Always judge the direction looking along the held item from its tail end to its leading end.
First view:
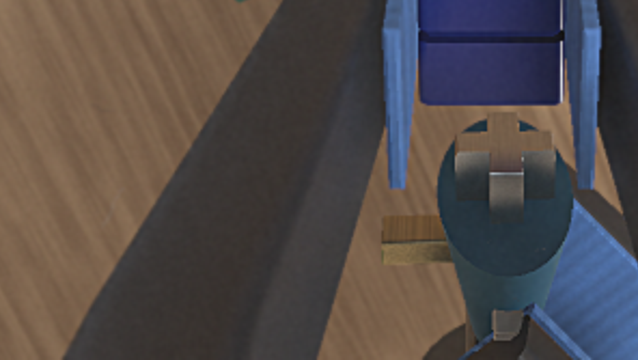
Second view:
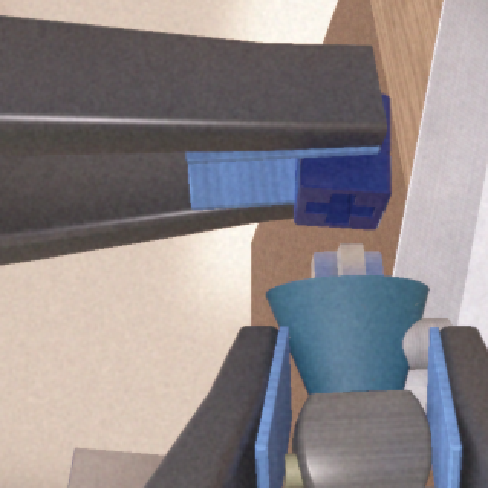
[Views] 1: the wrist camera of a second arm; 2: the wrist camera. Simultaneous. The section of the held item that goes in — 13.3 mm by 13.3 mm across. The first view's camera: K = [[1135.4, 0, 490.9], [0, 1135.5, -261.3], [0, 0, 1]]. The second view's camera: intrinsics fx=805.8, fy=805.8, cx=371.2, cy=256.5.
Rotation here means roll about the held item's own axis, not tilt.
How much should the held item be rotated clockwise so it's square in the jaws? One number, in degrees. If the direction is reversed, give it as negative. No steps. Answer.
-10
